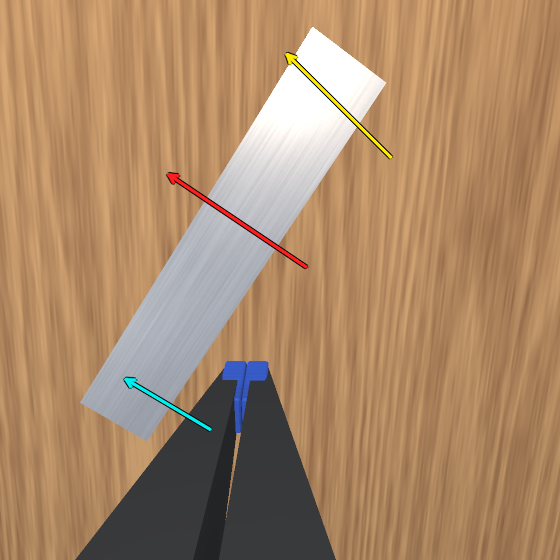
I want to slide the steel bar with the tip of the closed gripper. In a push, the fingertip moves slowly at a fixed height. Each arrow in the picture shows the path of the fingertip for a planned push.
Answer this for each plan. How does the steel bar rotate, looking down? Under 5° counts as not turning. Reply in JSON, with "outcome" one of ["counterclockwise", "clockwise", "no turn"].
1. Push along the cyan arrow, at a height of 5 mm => {"outcome": "clockwise"}
